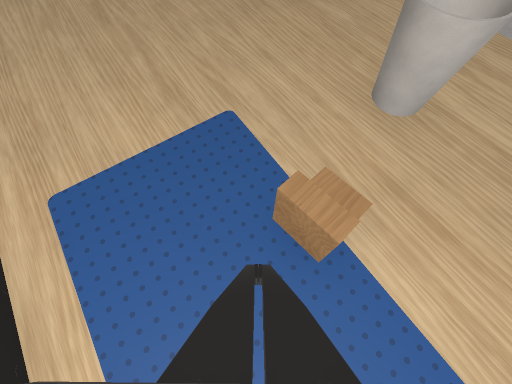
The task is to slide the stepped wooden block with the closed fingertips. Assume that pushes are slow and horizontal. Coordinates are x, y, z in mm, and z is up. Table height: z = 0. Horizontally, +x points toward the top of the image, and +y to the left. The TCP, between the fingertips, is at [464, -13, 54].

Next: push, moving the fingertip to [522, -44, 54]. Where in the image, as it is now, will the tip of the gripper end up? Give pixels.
[299, 188]

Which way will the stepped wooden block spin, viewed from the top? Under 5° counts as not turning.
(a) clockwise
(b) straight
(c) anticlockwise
a

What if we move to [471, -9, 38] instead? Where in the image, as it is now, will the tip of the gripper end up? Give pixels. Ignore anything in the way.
[253, 259]

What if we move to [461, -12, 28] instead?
[257, 276]

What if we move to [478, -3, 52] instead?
[244, 245]
